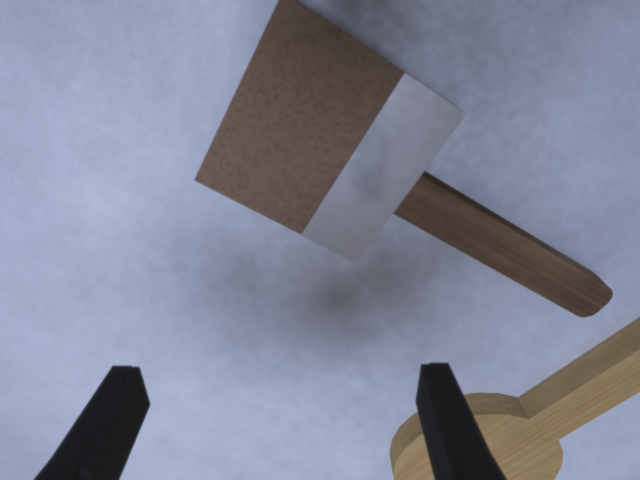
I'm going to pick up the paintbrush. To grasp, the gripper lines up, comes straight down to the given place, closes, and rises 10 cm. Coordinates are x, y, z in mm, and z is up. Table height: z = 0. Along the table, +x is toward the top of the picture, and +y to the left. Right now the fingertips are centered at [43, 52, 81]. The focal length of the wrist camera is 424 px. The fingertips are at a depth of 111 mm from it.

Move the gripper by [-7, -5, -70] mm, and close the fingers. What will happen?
A finger catches its edge, and pushes it aside.
